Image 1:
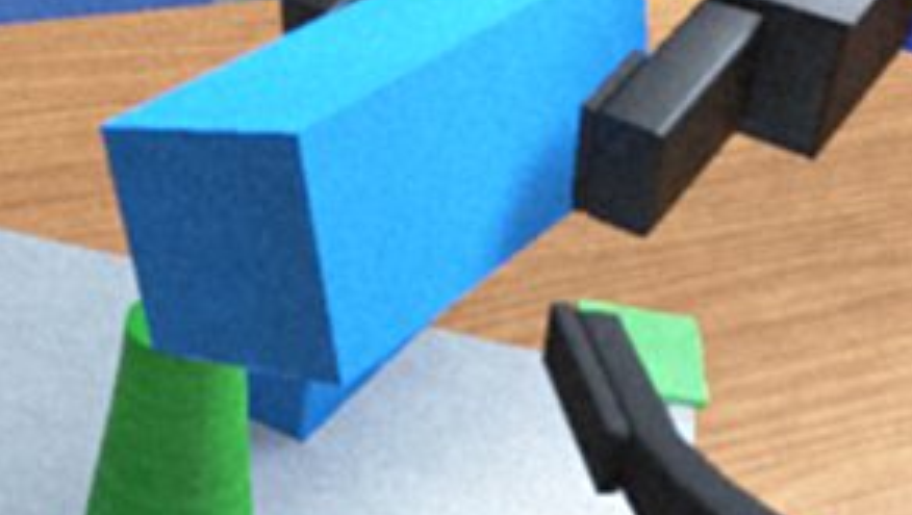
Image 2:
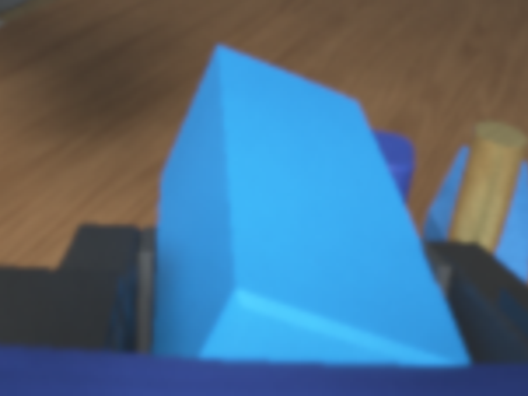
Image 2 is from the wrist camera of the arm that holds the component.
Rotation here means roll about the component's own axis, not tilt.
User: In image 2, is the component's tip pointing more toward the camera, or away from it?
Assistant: away
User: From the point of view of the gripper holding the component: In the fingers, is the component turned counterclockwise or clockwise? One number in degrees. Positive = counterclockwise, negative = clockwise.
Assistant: -19
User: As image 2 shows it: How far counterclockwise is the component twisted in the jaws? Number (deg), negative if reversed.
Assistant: -19
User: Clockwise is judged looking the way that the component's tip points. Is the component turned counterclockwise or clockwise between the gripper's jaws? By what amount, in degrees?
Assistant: 19 degrees clockwise
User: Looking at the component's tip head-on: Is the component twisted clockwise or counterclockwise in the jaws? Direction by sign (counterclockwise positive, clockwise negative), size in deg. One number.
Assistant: 19
